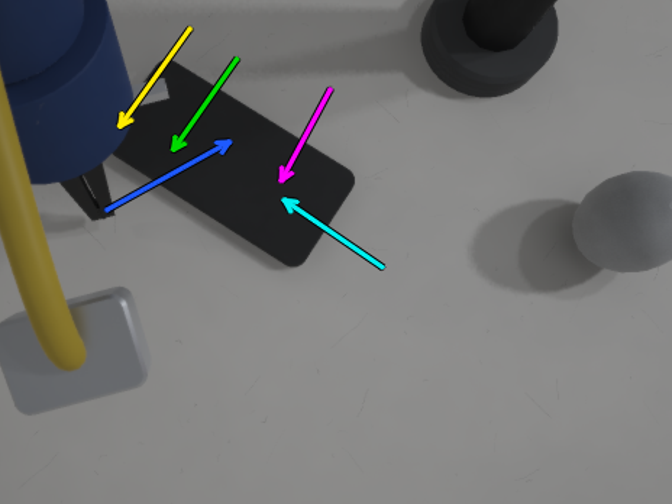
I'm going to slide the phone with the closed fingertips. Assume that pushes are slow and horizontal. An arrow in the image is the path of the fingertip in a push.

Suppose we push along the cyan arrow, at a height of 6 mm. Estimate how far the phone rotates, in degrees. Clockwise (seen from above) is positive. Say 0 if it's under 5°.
0
